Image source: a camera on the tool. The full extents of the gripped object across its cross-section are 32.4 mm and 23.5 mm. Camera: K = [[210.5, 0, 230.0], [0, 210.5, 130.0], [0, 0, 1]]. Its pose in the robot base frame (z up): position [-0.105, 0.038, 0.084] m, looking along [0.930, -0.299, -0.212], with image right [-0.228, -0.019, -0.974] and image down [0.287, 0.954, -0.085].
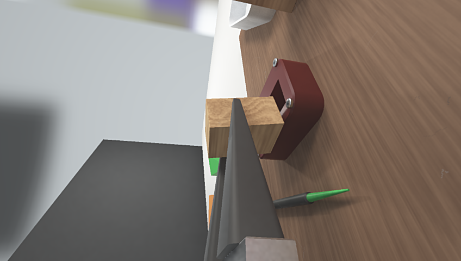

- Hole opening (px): (272, 106)
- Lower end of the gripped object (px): (272, 125)
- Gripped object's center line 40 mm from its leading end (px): (214, 129)
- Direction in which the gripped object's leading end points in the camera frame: [0.98, -0.06, 0.19]
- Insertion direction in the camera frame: [0.97, 0.09, 0.21]
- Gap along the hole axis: 4 mm
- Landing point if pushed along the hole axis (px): (277, 126)

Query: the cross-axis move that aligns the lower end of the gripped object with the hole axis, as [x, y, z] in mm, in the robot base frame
[6.8, -17.5, 0.0]

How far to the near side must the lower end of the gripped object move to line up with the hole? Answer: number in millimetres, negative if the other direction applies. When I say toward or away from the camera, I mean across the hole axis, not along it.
-13

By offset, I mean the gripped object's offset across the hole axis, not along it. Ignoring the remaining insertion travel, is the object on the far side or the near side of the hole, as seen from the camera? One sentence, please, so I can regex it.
It is on the near side.

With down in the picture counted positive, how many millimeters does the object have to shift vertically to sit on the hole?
-13 mm

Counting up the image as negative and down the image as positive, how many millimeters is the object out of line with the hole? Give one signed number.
+13 mm

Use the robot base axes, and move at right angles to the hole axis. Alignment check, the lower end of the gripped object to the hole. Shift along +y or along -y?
-y

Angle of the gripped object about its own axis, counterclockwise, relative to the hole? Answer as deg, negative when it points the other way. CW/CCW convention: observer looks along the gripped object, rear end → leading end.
1

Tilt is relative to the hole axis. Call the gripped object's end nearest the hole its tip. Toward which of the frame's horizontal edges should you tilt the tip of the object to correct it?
Toward the bottom edge

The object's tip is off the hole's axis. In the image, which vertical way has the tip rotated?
Up

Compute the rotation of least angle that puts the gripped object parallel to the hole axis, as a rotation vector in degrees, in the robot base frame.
[8, -4, 0]
